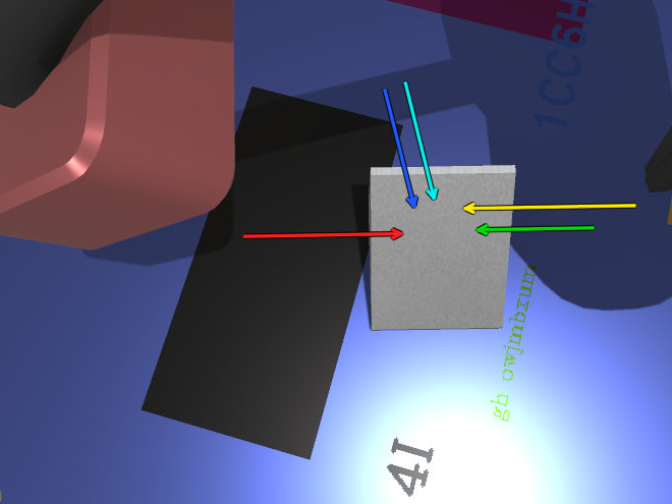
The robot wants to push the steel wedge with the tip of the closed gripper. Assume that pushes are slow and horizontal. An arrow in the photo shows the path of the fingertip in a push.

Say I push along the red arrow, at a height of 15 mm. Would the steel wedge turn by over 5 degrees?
No
